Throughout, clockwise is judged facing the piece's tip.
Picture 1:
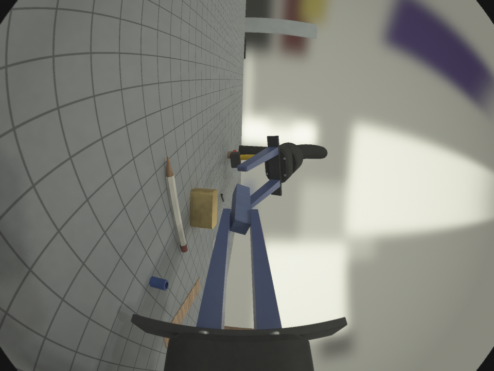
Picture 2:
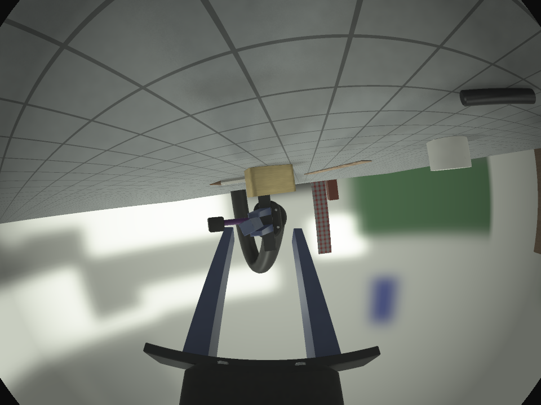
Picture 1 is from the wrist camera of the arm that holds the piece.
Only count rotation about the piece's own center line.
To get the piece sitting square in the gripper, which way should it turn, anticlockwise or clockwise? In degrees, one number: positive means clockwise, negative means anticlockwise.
19
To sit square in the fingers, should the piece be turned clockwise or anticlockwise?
Clockwise
